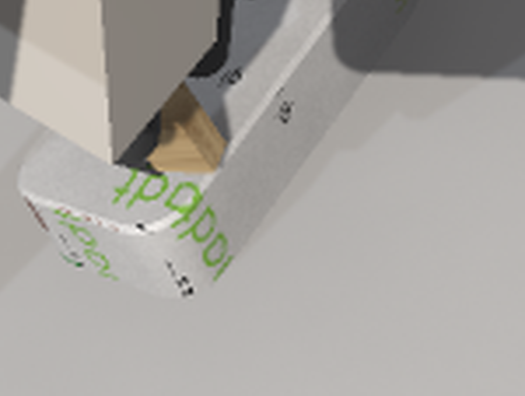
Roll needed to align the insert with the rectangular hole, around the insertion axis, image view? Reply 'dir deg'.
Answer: cw 11

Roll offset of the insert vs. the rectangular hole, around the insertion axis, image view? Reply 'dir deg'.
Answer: ccw 11

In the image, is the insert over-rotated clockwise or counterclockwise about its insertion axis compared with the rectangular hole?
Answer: counterclockwise

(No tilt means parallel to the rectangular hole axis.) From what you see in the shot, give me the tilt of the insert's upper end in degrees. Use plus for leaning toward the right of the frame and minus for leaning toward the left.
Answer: -9°

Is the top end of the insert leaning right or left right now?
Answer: Left

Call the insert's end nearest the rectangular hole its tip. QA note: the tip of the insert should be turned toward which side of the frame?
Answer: Left

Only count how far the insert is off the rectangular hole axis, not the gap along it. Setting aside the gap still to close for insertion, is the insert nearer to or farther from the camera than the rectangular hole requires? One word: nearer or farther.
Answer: nearer

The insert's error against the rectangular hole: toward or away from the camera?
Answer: Toward

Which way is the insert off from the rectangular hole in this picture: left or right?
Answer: right

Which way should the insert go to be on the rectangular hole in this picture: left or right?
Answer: left

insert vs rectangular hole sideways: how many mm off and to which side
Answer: 5.8 mm, right

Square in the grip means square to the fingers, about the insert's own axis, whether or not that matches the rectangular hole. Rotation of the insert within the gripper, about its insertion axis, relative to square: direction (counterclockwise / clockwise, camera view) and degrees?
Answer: counterclockwise, 11°

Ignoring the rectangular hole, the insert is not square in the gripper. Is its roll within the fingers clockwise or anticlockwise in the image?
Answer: Anticlockwise
